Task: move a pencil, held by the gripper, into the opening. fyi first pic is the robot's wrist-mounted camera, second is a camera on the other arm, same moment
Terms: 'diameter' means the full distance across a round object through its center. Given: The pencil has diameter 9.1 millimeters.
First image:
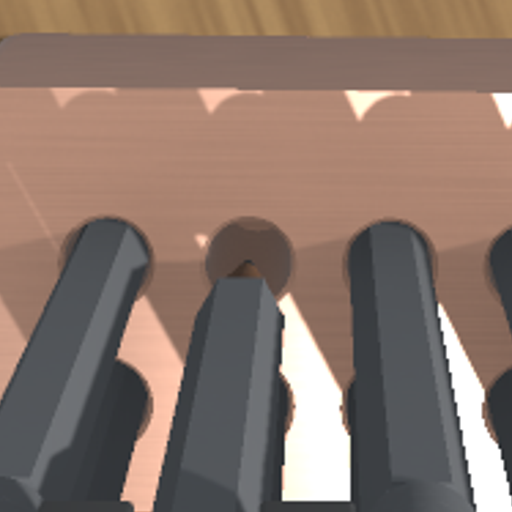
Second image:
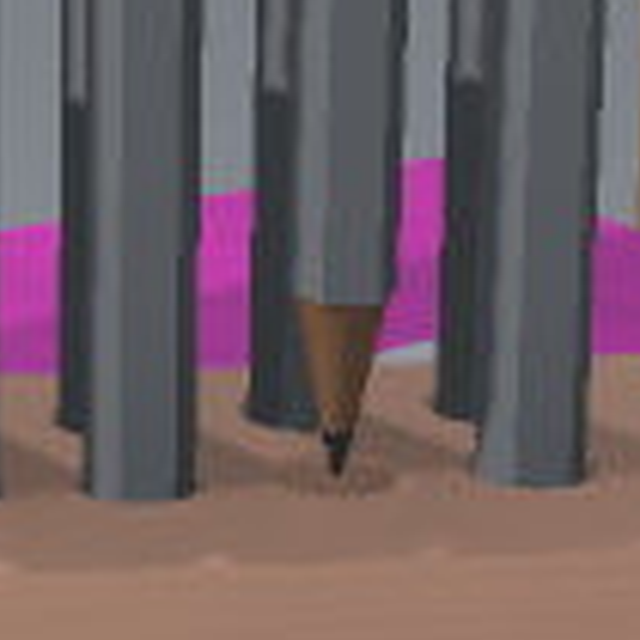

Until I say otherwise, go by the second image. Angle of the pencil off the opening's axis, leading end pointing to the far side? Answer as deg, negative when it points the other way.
0
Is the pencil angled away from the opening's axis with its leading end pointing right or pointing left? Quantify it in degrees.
0°
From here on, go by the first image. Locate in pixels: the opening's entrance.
[248, 264]
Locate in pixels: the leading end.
[248, 263]
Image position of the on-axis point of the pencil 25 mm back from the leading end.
[234, 355]
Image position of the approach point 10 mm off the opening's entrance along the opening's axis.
[243, 298]
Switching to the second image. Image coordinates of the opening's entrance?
[336, 473]
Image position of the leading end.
[336, 472]
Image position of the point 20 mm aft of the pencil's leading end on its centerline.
[343, 231]
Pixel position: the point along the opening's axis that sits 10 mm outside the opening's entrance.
[339, 354]
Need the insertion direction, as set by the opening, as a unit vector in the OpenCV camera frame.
[-0.01, 0.95, 0.31]
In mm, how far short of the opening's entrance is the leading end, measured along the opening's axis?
0.2 mm
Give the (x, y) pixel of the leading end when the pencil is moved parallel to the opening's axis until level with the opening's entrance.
[336, 474]
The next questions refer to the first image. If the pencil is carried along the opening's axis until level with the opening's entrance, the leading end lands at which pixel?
[248, 263]
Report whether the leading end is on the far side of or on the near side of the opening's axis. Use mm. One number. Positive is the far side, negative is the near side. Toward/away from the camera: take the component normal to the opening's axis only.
-0.2
